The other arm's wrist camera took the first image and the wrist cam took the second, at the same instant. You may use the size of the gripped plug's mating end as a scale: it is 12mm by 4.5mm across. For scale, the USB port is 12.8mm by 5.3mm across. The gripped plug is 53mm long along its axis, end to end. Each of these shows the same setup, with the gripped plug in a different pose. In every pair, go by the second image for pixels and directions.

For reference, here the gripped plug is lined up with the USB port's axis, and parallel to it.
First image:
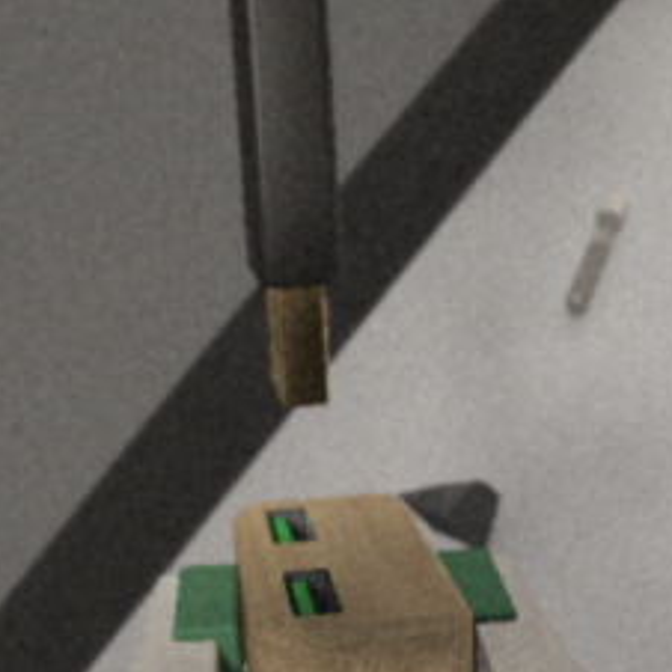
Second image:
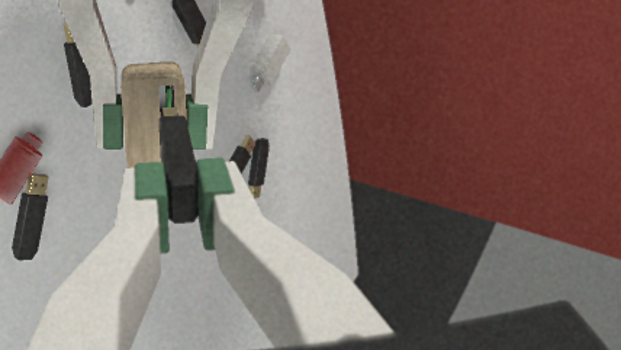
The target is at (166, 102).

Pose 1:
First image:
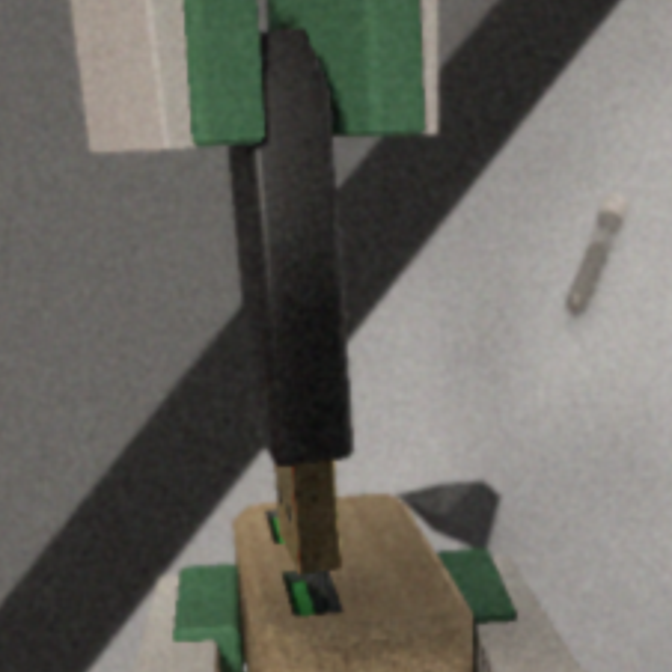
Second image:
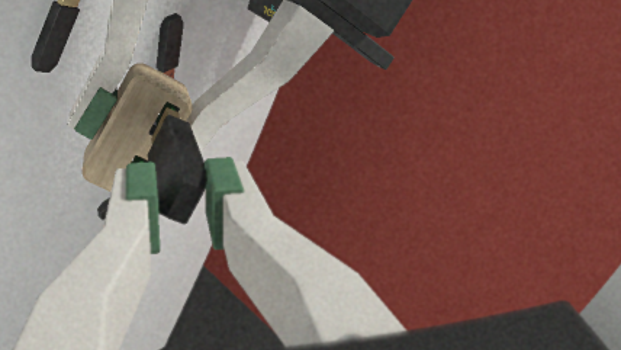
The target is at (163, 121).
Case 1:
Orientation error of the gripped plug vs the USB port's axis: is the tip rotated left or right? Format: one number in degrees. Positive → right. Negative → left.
-2
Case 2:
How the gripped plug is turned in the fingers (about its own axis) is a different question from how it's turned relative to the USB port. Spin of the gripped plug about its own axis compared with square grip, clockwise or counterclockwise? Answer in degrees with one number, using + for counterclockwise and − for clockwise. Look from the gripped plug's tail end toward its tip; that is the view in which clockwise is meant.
-28
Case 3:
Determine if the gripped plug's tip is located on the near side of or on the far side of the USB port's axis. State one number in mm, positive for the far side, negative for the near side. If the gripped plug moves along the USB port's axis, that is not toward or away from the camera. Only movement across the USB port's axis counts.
0.0

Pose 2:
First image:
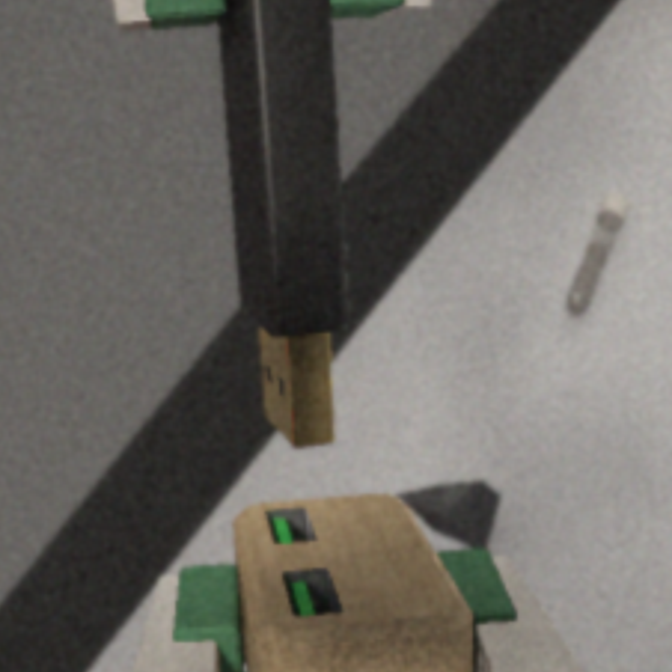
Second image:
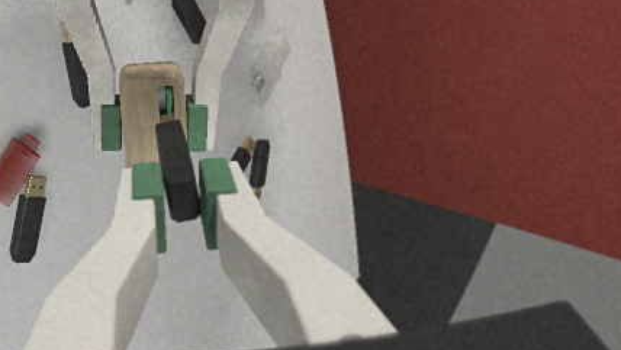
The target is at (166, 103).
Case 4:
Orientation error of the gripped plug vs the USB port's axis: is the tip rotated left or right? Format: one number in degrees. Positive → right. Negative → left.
-1
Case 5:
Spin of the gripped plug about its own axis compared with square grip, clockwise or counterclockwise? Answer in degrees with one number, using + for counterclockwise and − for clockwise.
+8
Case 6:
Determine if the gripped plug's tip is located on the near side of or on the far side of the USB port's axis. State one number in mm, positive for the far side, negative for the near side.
+3.9

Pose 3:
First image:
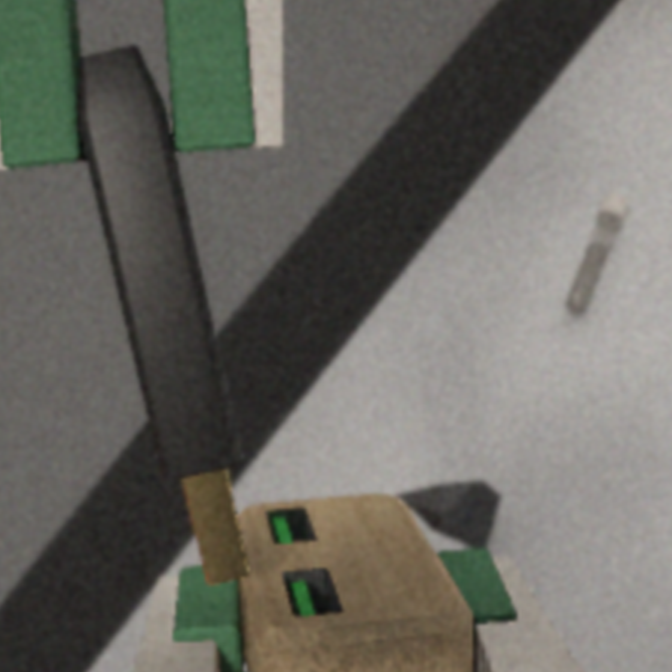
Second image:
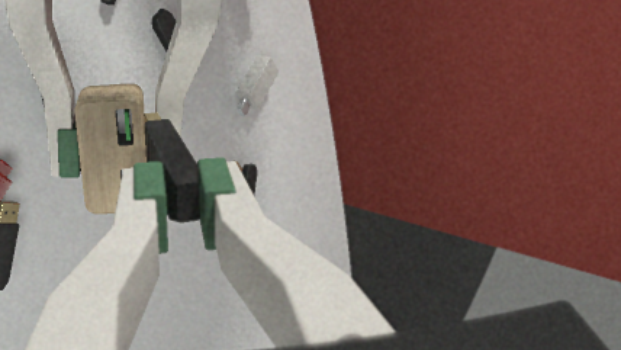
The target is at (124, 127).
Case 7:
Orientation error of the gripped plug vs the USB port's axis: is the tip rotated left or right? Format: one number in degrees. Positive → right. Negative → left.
-8
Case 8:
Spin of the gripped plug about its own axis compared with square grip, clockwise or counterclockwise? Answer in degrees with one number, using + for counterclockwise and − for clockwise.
0
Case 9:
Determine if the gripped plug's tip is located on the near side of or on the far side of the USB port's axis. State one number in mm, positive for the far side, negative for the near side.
-0.3

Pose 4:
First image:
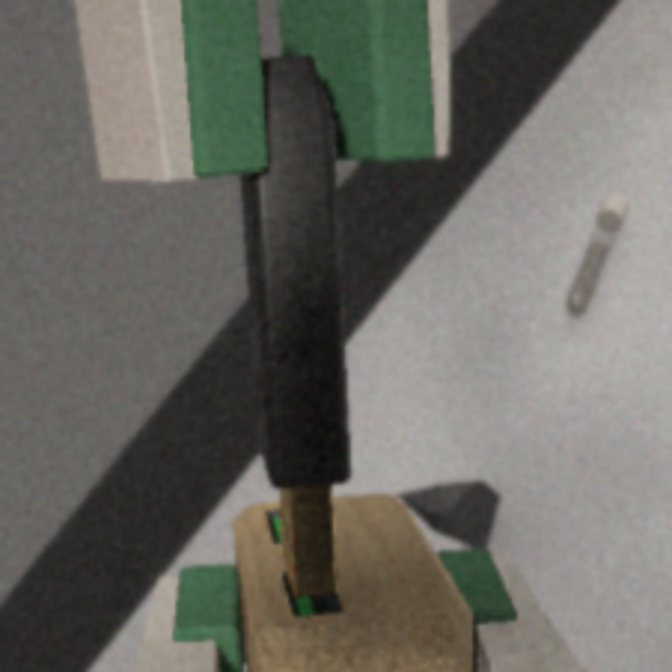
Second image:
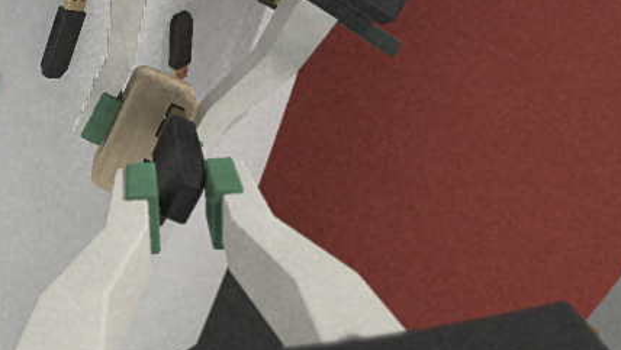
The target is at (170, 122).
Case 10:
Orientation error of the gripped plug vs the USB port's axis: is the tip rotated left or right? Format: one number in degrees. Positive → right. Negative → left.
0
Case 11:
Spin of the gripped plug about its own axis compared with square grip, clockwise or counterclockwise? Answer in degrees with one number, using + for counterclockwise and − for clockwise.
-28
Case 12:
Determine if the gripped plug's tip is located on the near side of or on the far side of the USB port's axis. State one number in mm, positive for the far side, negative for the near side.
0.0

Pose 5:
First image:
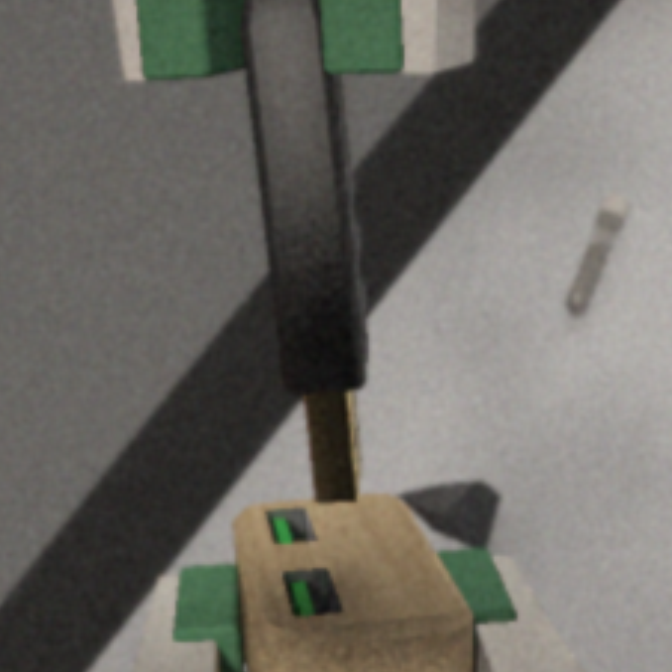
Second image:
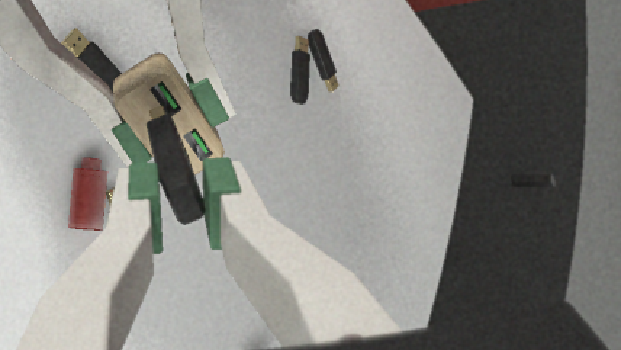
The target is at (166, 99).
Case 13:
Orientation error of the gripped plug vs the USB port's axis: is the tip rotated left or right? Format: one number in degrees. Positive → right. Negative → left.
-2
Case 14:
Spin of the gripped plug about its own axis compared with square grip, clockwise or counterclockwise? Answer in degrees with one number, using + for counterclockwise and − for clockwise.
+19
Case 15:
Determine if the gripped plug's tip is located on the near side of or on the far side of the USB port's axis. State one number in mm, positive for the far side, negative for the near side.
+2.9
